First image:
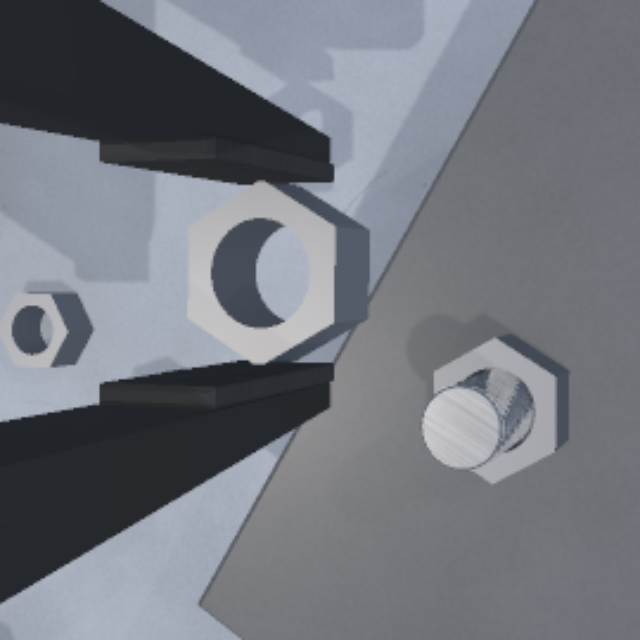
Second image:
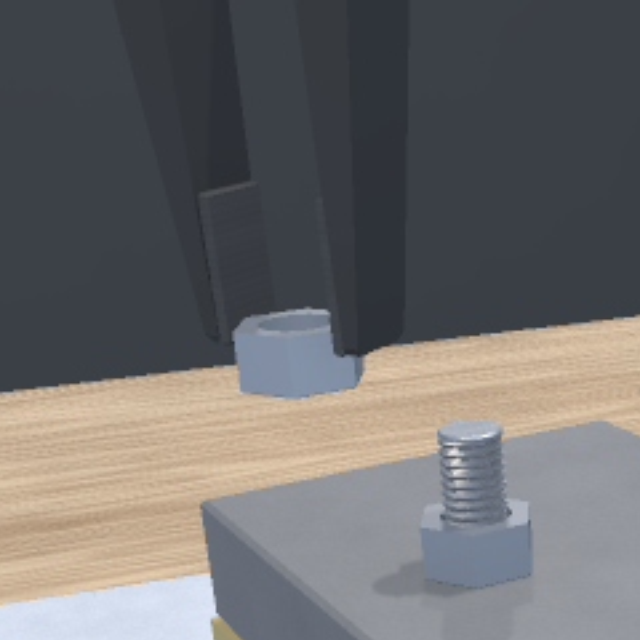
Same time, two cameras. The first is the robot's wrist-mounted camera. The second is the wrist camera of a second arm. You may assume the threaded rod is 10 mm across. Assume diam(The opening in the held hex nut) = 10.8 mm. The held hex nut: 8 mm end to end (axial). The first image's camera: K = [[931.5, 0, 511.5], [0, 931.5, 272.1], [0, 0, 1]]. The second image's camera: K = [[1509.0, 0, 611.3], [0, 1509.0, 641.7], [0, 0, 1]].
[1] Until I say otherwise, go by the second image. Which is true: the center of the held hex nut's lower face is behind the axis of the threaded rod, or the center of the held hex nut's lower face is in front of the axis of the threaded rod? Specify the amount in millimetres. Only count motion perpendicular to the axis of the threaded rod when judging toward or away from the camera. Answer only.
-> 1.7 mm in front
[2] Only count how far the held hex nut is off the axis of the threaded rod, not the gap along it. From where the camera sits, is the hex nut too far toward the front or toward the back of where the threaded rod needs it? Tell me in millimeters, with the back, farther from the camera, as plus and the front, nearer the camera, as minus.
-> -1.7 mm
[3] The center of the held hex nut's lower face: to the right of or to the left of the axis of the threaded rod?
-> Left
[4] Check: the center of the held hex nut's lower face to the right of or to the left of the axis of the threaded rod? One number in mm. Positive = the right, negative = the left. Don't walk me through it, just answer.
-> -22.9
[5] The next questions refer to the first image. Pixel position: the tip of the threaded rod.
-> (460, 428)
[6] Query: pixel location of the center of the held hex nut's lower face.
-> (301, 273)
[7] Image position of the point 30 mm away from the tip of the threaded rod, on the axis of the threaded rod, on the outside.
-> (345, 487)
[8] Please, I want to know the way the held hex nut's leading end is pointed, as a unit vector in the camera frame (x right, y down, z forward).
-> [0.26, 0.00, 0.97]
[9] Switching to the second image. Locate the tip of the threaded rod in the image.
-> (469, 427)
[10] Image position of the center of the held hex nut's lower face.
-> (304, 382)
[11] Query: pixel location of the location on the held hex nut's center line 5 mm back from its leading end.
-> (300, 347)
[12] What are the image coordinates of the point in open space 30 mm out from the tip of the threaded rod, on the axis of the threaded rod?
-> (454, 218)
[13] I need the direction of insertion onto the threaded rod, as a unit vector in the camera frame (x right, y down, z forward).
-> [0.03, 0.91, 0.41]
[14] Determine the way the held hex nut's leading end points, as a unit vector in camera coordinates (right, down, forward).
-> [0.03, 0.91, 0.41]
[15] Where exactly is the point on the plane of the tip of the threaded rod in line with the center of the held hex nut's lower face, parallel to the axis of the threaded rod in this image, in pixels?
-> (311, 443)
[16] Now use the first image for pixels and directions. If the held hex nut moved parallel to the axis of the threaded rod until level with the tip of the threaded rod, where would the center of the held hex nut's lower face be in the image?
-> (337, 273)
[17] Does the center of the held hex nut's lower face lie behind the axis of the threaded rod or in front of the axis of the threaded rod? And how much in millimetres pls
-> 10.9 mm behind
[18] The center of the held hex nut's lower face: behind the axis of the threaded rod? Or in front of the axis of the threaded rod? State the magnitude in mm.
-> 10.9 mm behind
